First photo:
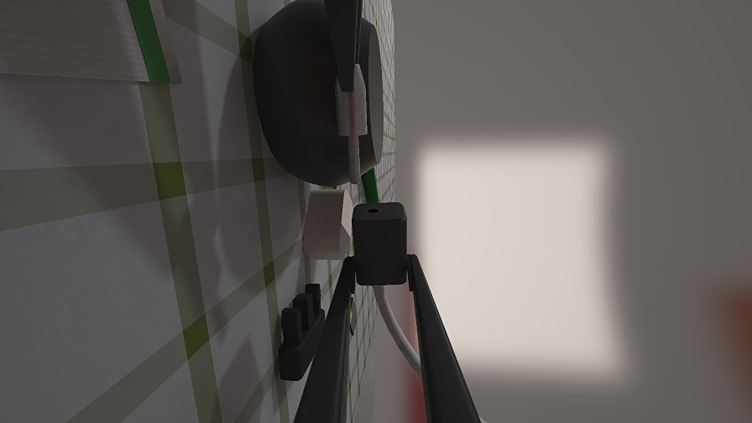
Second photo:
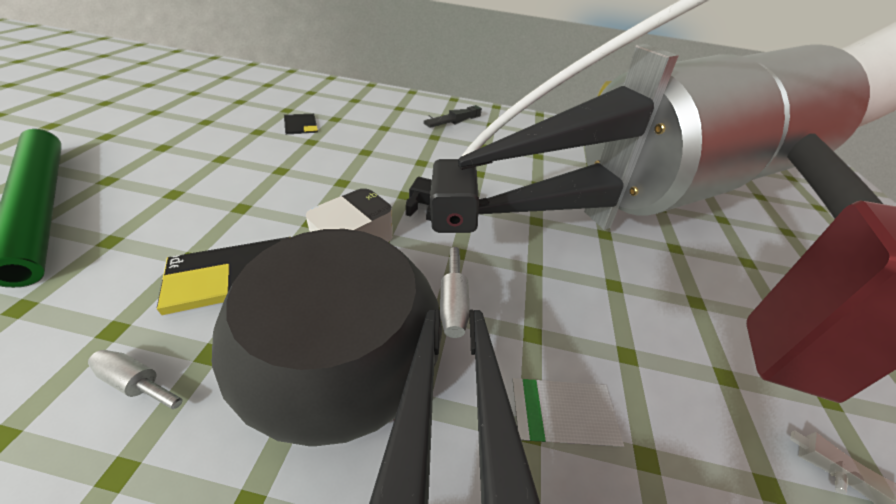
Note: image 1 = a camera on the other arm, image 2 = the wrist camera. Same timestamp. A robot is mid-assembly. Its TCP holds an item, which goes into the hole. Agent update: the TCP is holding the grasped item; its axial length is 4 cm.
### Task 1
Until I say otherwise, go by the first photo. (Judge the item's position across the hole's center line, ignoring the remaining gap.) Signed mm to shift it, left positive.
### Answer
-6.2 mm

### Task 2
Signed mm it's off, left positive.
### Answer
6.2 mm

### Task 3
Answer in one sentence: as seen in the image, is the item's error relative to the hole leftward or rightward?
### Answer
Its error is leftward.
